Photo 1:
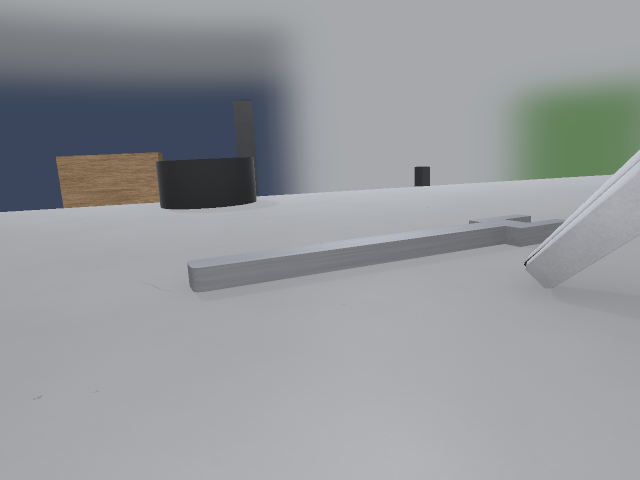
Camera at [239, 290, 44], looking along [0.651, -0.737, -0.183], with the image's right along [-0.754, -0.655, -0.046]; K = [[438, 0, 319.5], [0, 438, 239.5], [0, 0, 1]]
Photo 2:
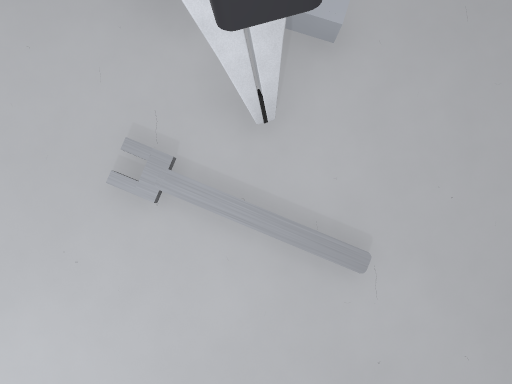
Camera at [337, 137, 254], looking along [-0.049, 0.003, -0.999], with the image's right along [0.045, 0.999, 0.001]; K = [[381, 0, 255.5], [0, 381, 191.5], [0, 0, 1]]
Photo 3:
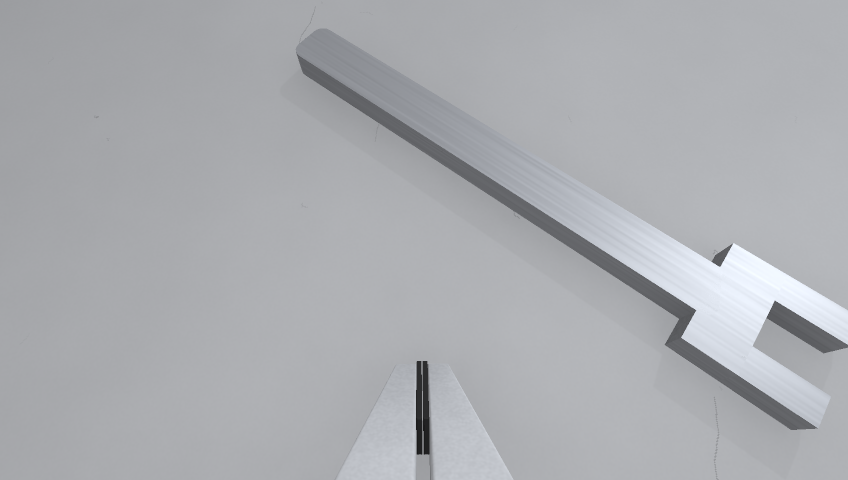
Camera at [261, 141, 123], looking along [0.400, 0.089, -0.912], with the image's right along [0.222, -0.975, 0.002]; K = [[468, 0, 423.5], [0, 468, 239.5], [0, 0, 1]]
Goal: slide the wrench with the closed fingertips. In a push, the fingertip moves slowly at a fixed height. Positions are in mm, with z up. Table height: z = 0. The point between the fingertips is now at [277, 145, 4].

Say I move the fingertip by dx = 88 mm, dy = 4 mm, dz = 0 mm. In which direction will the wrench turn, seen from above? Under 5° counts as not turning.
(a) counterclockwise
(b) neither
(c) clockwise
c
